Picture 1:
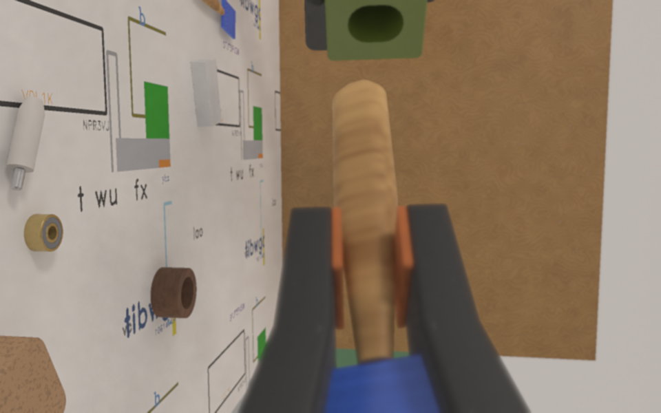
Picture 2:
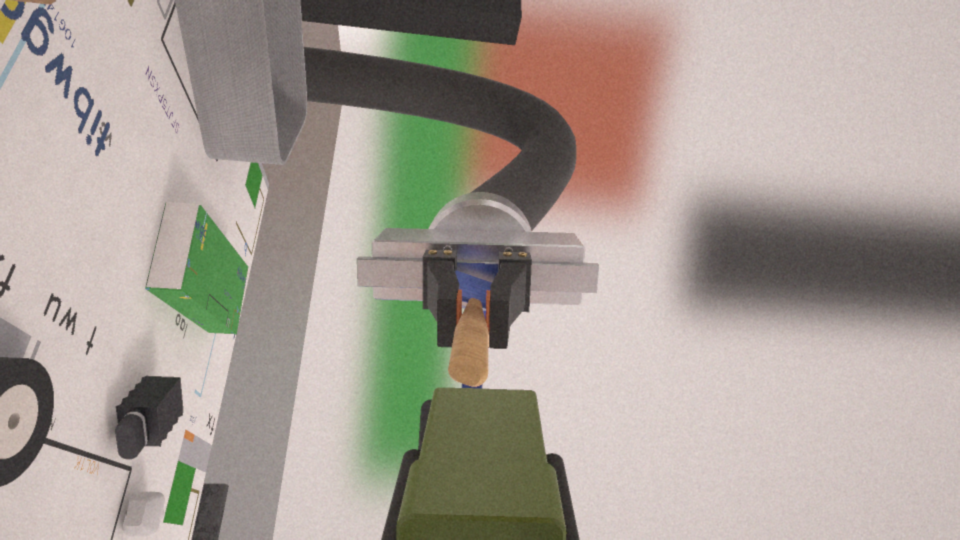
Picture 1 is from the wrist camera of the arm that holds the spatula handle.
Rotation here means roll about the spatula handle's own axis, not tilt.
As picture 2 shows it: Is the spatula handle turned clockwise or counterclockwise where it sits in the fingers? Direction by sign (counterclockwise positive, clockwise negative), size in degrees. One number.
-18
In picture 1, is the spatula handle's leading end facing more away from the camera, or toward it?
away
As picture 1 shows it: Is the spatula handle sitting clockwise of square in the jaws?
no
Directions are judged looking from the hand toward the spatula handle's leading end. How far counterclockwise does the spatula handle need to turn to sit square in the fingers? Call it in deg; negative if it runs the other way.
-18
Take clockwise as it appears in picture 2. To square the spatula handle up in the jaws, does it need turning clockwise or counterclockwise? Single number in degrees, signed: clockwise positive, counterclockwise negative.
-18
